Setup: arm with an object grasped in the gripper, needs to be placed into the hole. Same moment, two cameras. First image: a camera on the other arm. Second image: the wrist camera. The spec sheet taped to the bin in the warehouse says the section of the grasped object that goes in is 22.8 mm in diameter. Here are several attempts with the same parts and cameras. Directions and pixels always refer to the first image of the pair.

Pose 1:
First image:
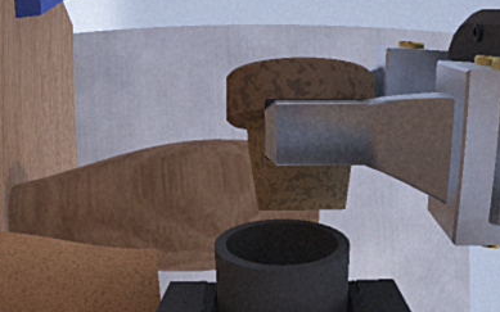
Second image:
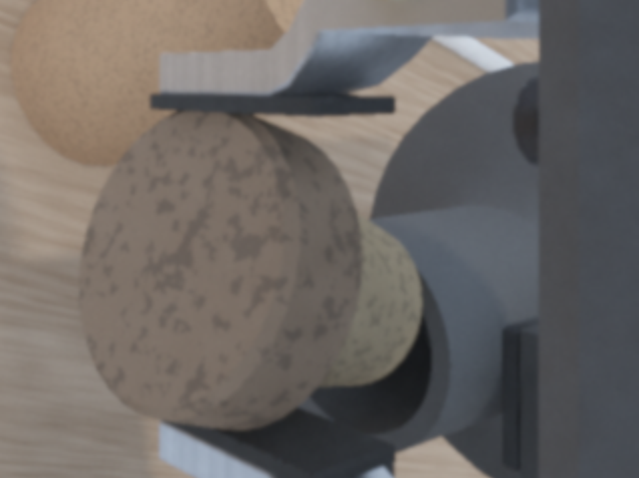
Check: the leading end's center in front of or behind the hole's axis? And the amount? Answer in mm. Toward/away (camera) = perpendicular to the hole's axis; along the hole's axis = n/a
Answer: 6.0 mm behind
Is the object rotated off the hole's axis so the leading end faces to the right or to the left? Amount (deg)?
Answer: 1° right
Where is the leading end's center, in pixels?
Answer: (302, 209)

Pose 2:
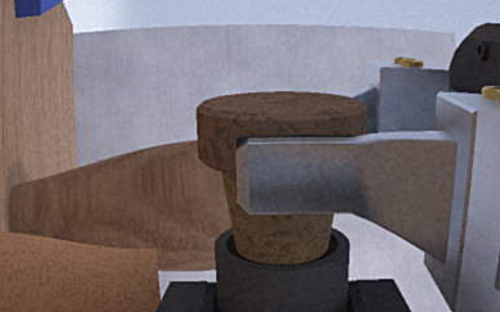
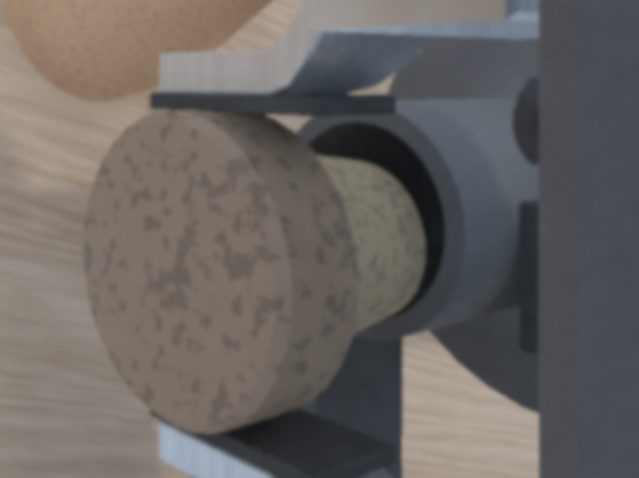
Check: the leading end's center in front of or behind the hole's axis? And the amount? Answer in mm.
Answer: 2.3 mm in front
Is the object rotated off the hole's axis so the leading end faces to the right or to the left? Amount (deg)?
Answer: 0°
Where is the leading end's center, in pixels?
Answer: (282, 245)

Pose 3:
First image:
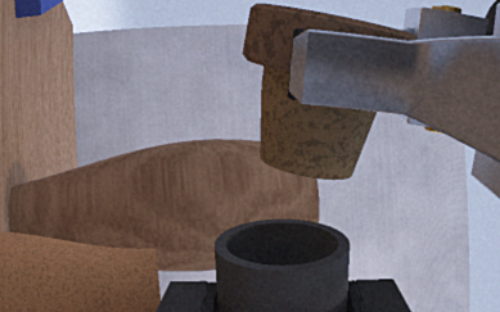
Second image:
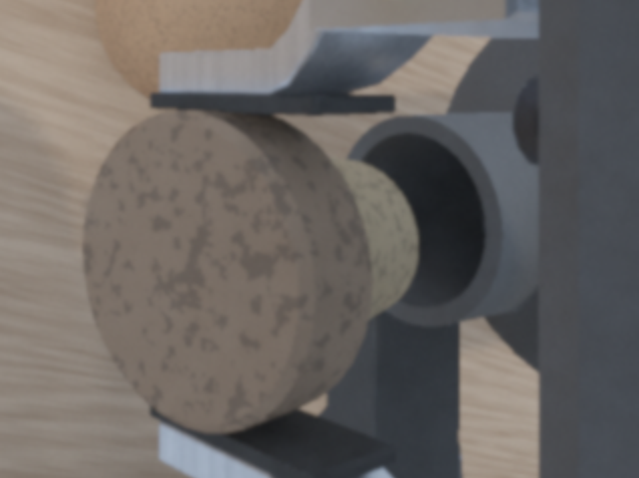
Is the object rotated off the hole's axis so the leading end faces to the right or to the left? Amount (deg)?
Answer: 11° left
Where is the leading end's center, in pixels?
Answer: (306, 164)

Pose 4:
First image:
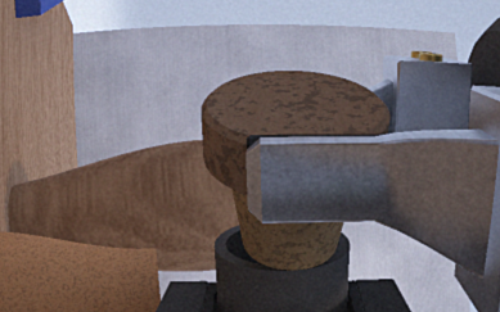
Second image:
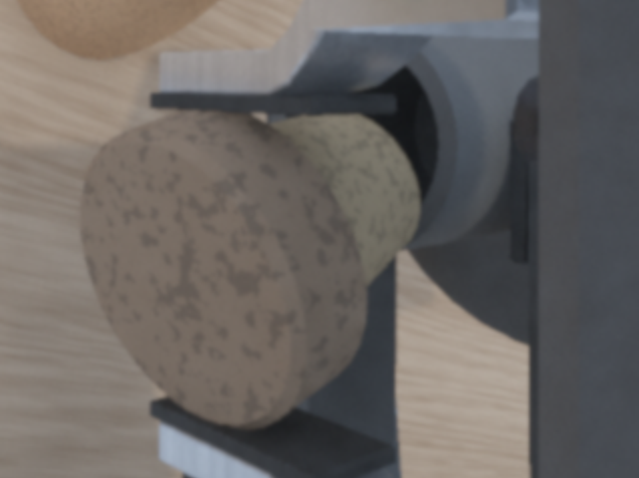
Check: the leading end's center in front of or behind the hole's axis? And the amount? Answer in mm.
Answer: 5.2 mm in front
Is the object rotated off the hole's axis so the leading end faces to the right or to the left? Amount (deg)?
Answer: 2° left
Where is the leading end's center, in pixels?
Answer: (290, 239)

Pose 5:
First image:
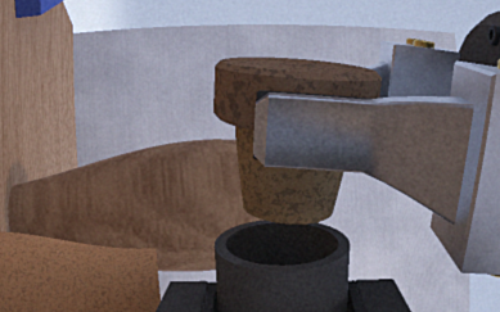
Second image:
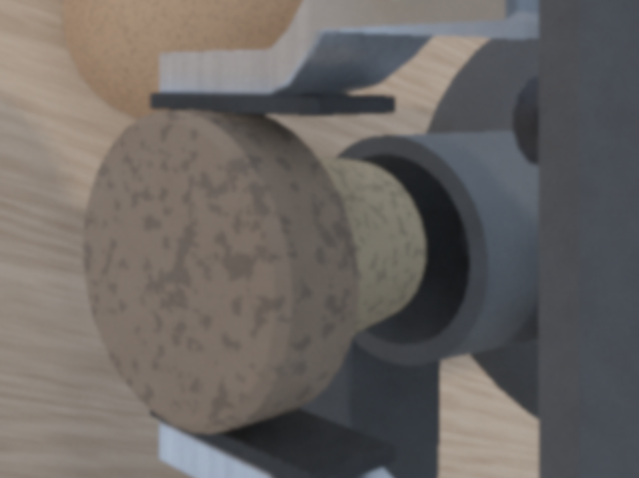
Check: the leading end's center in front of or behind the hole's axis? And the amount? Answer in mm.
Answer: 1.8 mm behind
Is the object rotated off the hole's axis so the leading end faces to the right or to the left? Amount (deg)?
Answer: 4° left
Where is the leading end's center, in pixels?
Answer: (288, 207)

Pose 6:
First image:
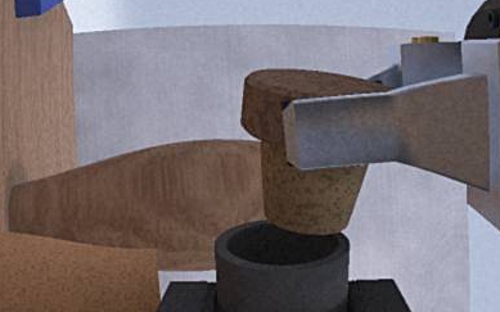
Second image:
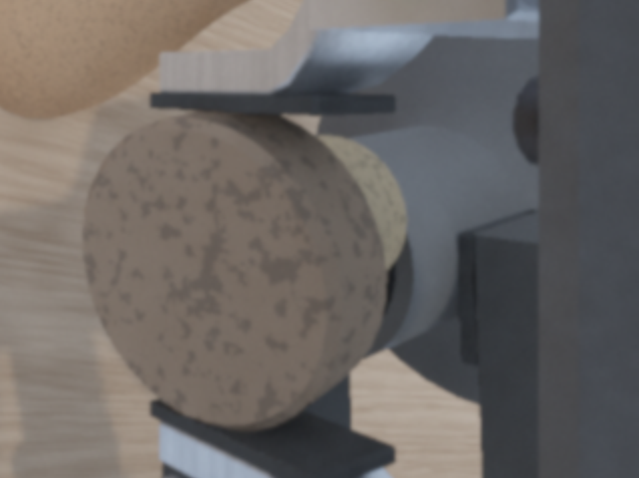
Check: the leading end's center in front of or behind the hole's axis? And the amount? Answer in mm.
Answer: 7.1 mm behind
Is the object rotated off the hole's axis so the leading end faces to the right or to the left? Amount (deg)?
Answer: 7° left
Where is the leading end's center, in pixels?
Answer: (306, 216)
